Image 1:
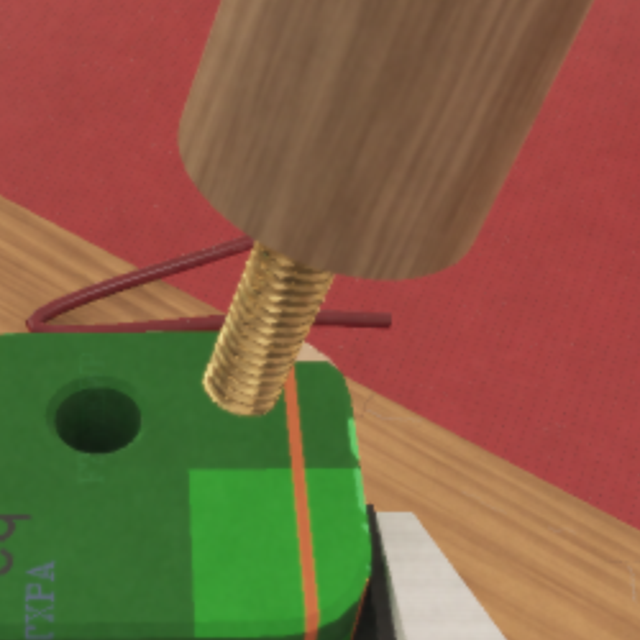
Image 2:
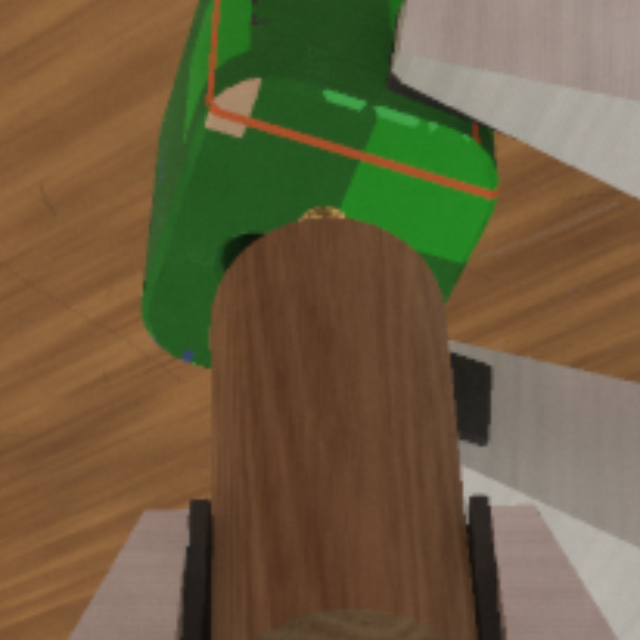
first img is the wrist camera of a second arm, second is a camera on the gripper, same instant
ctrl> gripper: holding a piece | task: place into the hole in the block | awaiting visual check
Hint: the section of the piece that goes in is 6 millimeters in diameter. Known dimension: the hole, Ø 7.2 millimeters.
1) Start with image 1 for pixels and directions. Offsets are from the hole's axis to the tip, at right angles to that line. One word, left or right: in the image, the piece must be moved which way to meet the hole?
left
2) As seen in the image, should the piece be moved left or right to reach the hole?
Left
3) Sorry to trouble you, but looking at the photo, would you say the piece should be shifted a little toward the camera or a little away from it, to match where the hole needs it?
away
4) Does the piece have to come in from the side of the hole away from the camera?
No
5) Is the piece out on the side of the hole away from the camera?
No
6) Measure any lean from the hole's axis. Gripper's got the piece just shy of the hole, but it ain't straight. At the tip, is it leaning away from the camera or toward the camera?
Toward
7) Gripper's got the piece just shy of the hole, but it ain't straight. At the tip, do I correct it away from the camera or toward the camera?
Away
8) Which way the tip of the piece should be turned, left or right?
It should be turned to the right.
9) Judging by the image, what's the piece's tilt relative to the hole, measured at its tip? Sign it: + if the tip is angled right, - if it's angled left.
-13.5°
